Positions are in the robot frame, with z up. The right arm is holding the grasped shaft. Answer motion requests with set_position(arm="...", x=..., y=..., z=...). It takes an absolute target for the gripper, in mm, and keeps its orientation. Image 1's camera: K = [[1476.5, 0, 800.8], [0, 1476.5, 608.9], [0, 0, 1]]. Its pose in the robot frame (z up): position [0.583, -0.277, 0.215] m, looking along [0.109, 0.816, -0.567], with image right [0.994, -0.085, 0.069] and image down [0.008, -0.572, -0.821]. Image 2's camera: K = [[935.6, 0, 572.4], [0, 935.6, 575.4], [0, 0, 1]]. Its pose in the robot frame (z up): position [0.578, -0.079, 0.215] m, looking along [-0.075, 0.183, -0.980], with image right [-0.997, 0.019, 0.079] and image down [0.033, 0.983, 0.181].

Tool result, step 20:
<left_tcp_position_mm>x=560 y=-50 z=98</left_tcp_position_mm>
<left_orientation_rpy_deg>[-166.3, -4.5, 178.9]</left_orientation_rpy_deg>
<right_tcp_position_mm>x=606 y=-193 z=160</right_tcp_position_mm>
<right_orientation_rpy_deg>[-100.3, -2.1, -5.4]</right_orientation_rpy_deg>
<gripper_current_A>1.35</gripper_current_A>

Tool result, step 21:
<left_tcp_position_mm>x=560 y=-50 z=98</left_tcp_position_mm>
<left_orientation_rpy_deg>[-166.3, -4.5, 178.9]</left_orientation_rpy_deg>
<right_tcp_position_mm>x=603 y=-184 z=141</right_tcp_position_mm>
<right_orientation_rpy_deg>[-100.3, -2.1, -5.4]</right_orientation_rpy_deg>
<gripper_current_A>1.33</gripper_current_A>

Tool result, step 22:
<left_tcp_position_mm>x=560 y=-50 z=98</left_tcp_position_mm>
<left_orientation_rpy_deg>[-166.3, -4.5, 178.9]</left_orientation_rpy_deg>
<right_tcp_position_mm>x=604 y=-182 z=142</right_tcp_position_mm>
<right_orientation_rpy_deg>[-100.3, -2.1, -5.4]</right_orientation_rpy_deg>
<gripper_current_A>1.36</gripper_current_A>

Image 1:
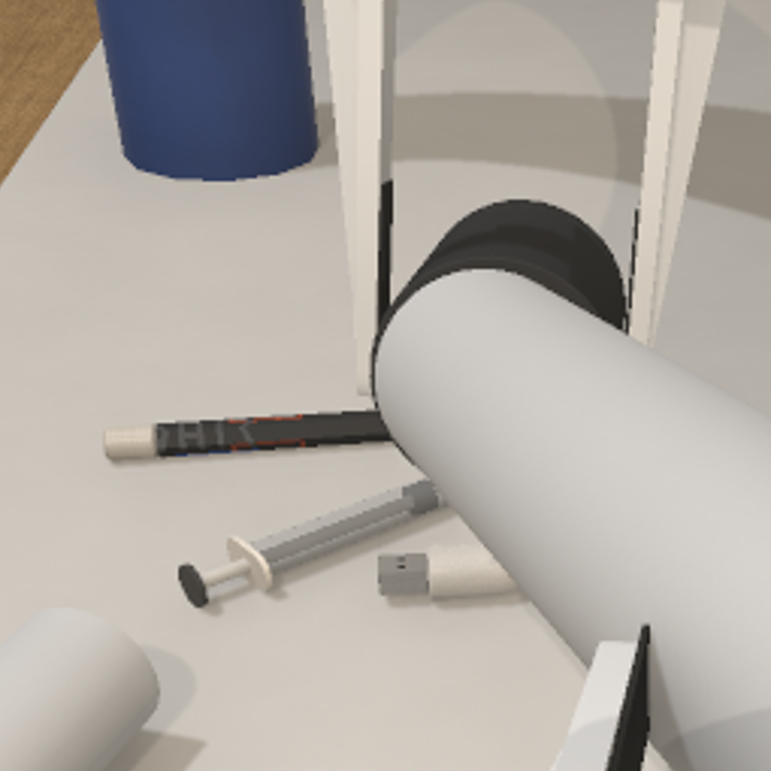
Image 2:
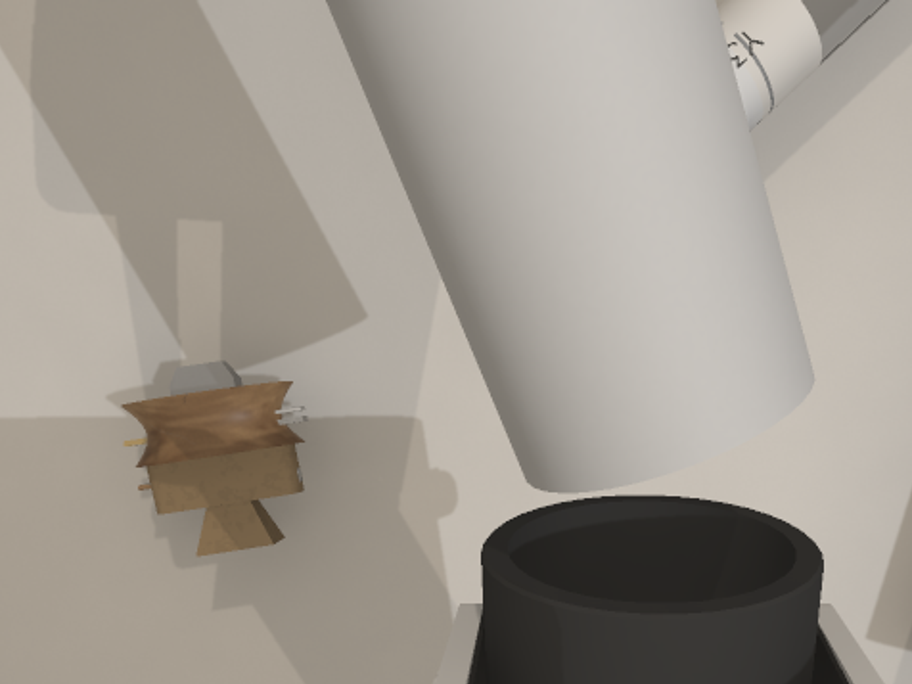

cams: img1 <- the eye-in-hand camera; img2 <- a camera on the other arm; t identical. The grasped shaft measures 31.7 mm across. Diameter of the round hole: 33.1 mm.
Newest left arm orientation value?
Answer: [-166.3, -4.5, 178.9]

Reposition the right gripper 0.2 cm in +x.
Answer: set_position(arm="right", x=606, y=-182, z=142)

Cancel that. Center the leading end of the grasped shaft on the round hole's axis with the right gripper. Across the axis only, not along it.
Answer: set_position(arm="right", x=604, y=-183, z=138)
